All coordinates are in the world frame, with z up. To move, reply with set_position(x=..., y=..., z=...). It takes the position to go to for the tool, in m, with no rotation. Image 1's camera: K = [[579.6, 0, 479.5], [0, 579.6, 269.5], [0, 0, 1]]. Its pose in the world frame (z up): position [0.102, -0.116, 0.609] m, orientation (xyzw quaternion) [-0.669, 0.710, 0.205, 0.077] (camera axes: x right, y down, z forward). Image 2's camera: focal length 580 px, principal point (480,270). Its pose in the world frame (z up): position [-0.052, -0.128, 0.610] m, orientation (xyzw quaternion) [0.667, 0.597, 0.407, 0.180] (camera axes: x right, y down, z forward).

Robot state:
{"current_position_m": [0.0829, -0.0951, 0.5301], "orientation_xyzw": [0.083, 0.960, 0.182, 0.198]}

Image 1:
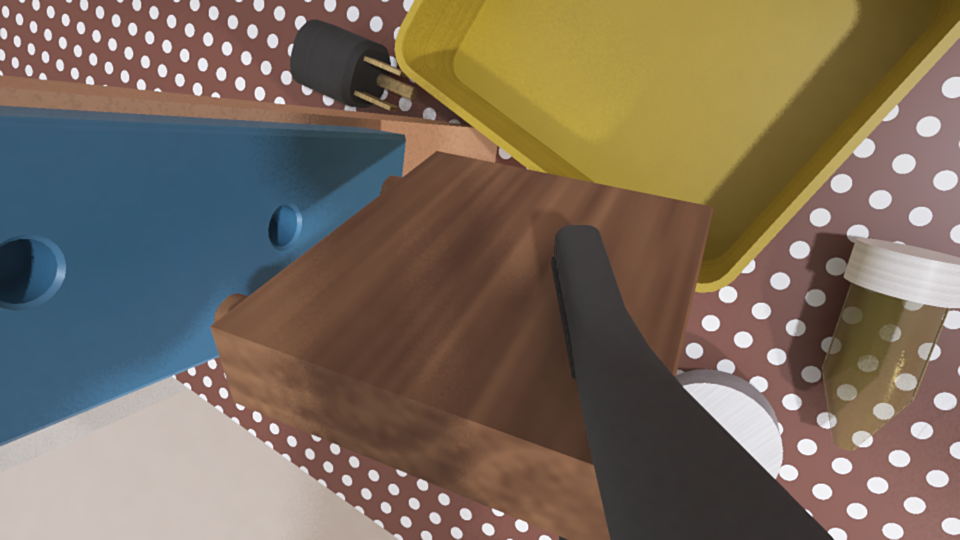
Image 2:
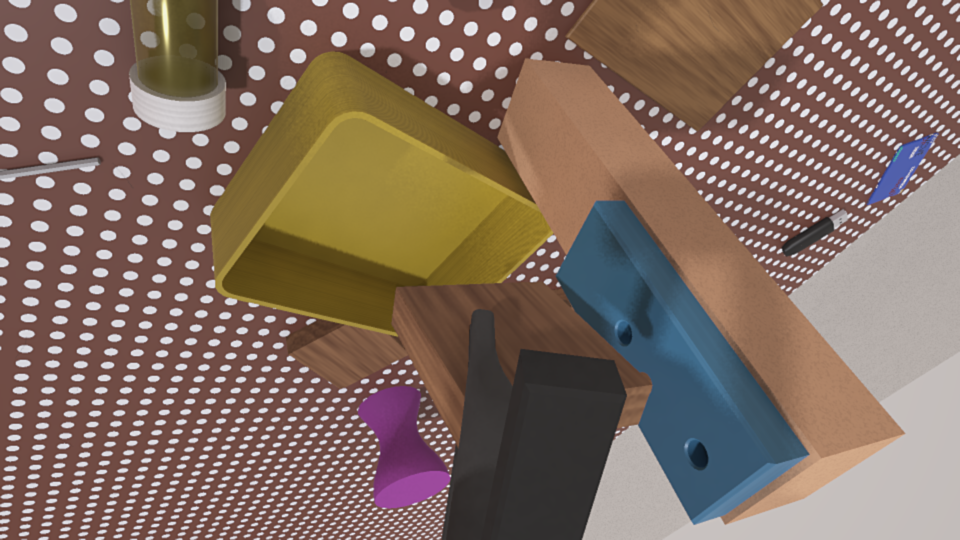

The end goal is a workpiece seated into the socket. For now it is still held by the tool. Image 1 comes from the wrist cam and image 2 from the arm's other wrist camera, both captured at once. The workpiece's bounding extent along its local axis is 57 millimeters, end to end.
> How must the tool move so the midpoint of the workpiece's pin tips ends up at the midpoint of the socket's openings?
set_position(x=0.0856, y=-0.0859, z=0.5480)
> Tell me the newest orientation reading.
[0.083, 0.960, 0.182, 0.198]
